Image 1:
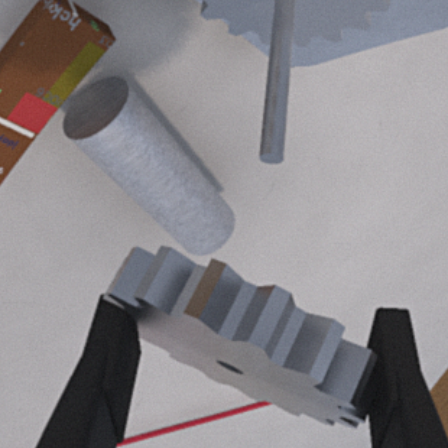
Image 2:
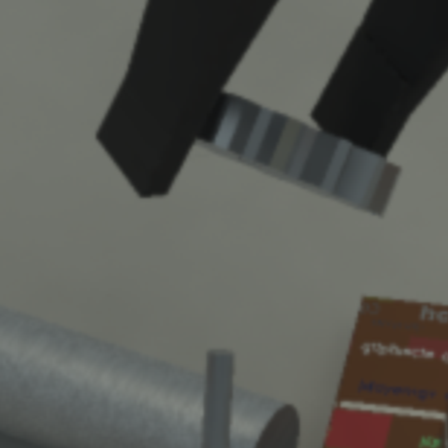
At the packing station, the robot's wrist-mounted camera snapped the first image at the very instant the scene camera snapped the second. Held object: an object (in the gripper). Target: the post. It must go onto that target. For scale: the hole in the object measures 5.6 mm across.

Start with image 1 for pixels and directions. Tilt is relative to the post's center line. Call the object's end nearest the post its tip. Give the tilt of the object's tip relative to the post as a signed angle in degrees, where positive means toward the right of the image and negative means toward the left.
+20°

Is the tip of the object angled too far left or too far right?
Too far right

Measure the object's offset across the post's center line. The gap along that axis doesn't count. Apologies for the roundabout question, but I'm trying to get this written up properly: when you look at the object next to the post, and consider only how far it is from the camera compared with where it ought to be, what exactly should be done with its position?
Move it farther from the camera

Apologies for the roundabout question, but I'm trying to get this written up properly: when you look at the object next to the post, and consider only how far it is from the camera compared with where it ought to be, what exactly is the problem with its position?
It's too close to the camera

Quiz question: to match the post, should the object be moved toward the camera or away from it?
Away from it

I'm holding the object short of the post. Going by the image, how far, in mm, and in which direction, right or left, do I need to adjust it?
1.1 mm, right

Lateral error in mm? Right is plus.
-1.1 mm

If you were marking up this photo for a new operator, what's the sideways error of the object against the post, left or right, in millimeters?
Left, 1.1 mm

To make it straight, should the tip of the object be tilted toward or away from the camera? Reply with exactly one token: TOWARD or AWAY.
TOWARD

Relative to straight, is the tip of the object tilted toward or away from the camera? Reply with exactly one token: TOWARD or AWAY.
AWAY
